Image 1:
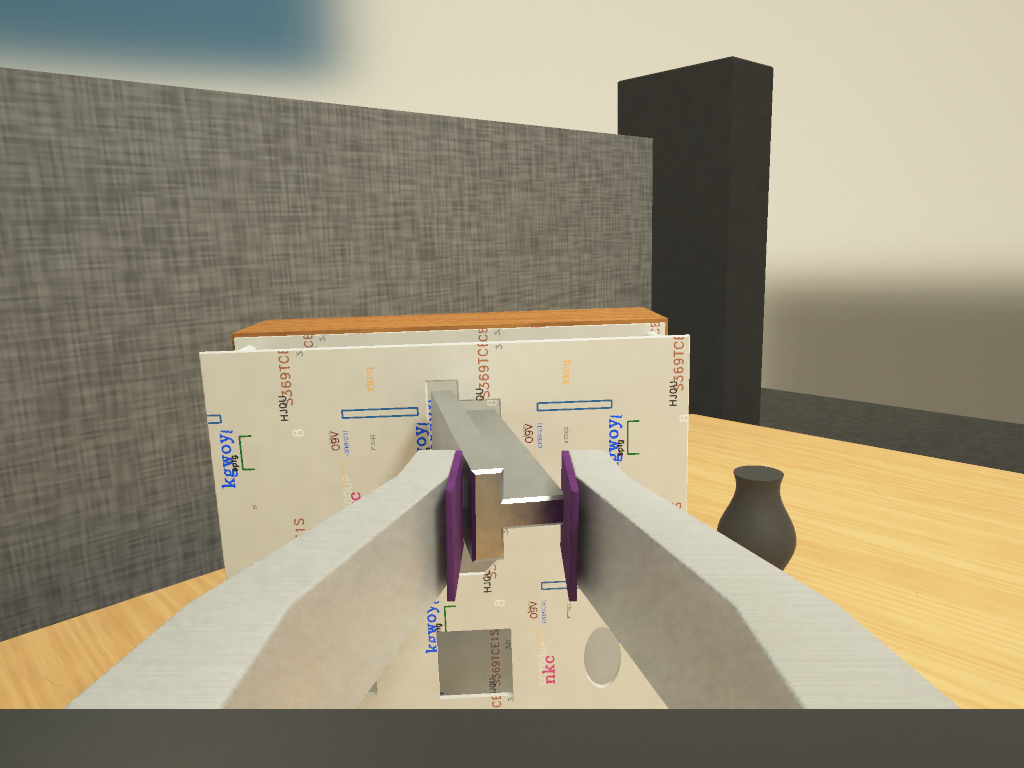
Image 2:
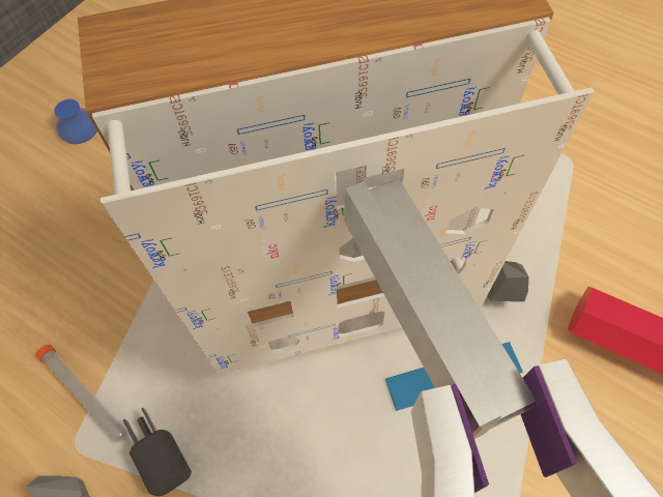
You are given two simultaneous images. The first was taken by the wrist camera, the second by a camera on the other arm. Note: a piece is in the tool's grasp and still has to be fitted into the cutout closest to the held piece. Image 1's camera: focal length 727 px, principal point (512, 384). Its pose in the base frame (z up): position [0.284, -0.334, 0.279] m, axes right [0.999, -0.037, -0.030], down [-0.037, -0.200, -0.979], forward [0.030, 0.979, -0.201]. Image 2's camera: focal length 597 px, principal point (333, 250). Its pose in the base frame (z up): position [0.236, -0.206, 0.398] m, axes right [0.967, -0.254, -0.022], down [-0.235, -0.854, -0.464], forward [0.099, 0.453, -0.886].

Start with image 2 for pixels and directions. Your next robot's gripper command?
Swing the piece's rear end 10° left, pivoting on its tip. Then guide it straight in.
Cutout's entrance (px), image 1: (463, 415)
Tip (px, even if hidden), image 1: (462, 420)
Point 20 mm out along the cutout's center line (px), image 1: (462, 431)
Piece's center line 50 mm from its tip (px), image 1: (489, 463)
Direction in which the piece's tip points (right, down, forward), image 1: [-0.21, -0.19, 0.96]
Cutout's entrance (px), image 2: (369, 185)
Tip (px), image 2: (370, 193)
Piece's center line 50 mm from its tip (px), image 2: (439, 310)
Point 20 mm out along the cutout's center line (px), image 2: (385, 232)
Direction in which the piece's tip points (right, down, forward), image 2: [-0.42, -0.80, 0.43]
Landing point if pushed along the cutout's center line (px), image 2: (368, 186)
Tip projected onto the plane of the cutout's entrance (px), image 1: (463, 418)
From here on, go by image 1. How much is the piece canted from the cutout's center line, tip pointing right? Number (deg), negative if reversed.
-10
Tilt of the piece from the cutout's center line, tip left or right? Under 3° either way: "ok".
Left
